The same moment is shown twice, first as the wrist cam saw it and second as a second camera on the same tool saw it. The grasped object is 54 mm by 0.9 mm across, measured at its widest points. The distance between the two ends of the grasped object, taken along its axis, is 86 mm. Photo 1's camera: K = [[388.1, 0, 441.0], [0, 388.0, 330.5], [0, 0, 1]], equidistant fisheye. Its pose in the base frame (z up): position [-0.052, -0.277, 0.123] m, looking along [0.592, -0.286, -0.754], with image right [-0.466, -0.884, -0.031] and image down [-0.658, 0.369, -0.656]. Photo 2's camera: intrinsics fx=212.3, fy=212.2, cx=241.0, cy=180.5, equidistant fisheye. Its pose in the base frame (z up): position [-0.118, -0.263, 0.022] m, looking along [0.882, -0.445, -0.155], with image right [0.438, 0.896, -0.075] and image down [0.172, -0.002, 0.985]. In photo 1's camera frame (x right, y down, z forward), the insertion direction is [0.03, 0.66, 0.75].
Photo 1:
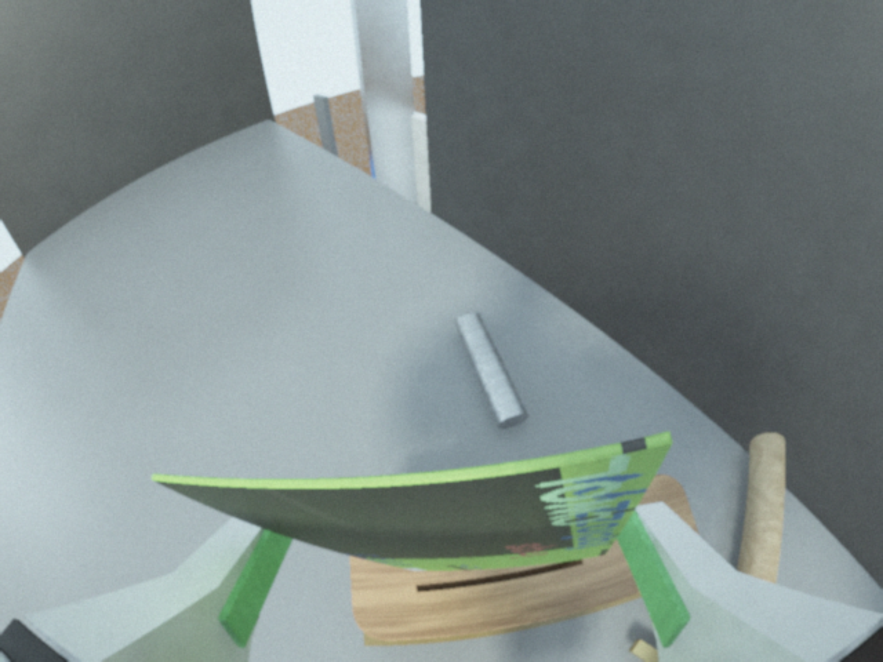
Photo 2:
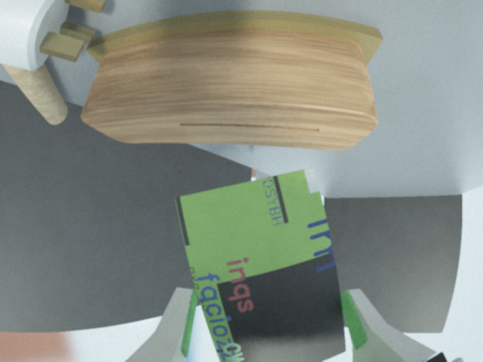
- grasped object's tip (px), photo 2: [246, 182]
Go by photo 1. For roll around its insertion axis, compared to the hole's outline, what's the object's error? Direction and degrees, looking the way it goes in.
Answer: Clockwise 7°
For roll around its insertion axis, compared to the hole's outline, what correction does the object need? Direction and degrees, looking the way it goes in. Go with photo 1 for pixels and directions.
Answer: Counterclockwise 7°
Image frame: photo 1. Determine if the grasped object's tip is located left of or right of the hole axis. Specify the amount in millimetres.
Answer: left, 1.1 mm
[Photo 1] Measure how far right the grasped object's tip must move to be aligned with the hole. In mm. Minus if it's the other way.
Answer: 1.1
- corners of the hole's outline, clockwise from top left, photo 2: [178, 123], [319, 129], [318, 131], [180, 126]
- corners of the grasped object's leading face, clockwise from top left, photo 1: [419, 568], [600, 552], [600, 555], [419, 571]
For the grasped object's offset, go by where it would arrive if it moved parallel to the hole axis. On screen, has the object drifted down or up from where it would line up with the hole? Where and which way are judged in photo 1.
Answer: Up
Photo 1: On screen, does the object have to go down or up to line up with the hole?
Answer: Down
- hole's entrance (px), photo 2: [247, 125]
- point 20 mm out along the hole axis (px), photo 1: [510, 572]
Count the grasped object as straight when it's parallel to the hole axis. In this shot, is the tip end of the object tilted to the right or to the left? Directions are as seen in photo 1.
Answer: It's tilted to the right.
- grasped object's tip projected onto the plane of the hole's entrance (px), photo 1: [498, 573]
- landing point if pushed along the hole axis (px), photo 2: [250, 127]
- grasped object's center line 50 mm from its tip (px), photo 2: [275, 308]
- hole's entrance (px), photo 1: [502, 577]
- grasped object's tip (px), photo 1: [506, 566]
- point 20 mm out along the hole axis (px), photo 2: [243, 176]
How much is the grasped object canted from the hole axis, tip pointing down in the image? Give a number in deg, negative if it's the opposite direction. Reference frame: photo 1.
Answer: -1
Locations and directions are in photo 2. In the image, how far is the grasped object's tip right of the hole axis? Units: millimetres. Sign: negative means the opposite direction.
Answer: 1.0
